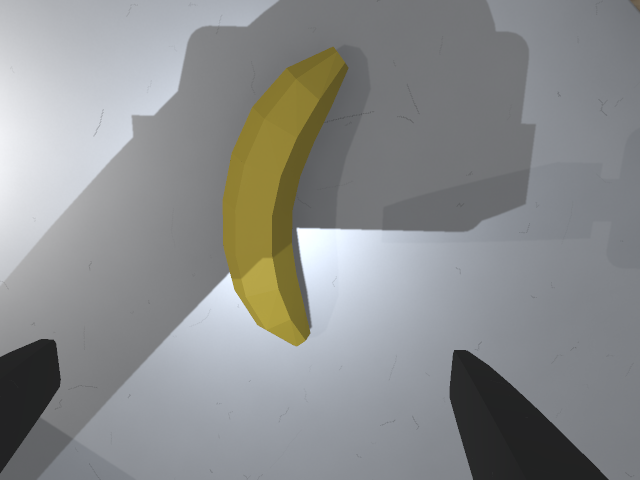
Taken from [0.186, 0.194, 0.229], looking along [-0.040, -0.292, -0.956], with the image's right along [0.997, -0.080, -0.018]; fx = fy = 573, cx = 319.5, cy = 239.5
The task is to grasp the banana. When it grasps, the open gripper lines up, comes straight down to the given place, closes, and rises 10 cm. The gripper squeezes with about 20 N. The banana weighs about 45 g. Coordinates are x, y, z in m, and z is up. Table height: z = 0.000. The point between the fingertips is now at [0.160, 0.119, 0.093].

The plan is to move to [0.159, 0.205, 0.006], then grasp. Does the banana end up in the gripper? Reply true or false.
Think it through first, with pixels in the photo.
Open fingertips: [115, 36] and [399, 42]
Their height above the table: 0.006 m
Way in: clear.
The fingers overlap it by 0.005 m from their tips.
They only catch its edge, so the first finger pushes it aside.
Answer: false

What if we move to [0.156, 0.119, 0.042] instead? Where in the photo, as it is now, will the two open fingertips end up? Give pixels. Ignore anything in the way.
[113, 290] and [409, 297]

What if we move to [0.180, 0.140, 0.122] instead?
[67, 335] and [576, 348]

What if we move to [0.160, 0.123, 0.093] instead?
[54, 346] and [450, 356]

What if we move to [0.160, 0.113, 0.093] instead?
[63, 380] and [451, 391]

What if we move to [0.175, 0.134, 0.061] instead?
[142, 263] and [479, 271]
